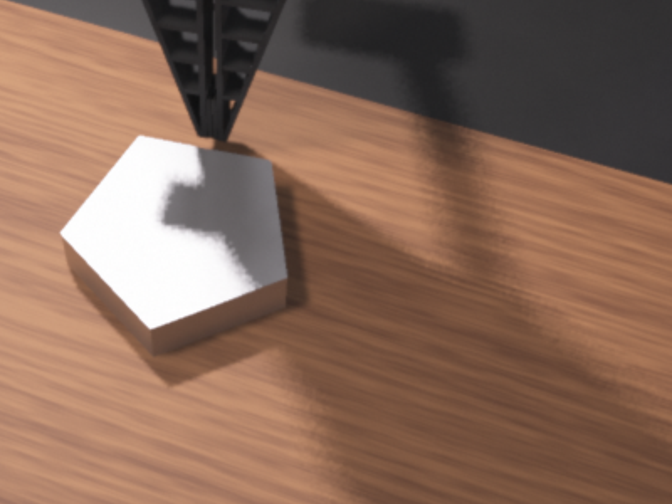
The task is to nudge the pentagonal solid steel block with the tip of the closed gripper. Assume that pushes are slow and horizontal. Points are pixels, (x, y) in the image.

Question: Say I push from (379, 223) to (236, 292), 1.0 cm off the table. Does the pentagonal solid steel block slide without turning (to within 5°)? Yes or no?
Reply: No

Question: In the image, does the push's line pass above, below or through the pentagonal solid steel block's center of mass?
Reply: Below it
